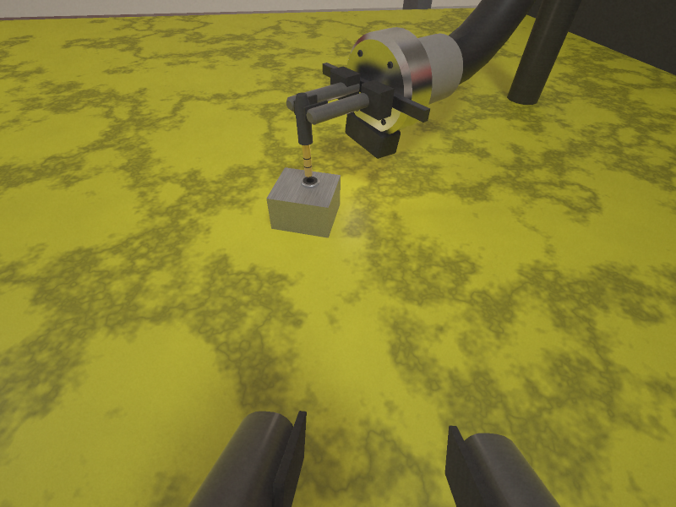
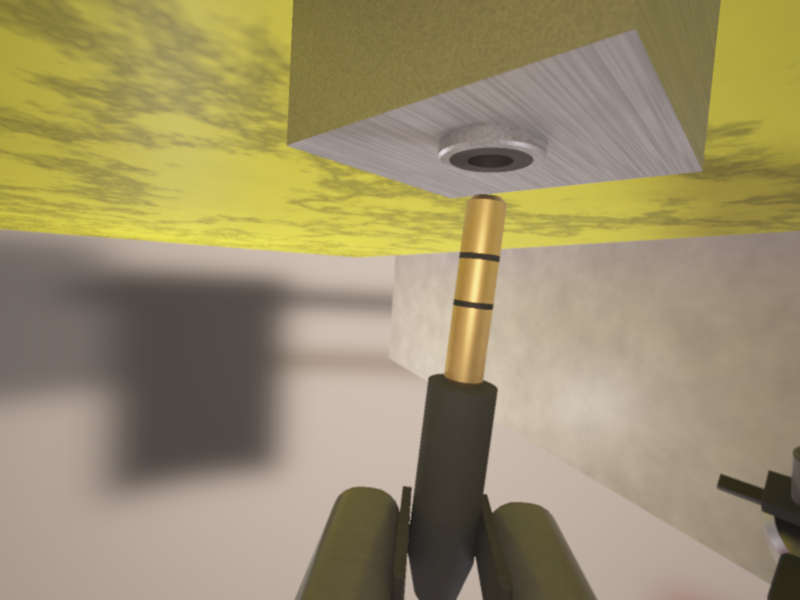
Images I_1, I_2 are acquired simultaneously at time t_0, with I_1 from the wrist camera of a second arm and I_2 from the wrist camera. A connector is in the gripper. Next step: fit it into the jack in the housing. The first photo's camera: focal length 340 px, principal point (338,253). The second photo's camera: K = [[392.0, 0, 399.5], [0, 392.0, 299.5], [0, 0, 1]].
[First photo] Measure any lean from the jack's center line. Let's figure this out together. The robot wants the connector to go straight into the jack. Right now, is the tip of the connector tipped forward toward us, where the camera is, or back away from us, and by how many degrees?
Forward toward us, 3 degrees.
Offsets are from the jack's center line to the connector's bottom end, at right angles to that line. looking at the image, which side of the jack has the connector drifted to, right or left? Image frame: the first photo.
left
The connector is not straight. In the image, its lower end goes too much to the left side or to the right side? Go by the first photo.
right
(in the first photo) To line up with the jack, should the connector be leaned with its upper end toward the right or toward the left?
Its upper end should be leaned toward the right.
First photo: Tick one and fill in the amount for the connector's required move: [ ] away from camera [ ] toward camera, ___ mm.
Away from camera, 0.8 mm
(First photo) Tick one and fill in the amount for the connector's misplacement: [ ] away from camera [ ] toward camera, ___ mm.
Toward camera, 0.8 mm
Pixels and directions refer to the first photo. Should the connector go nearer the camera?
No
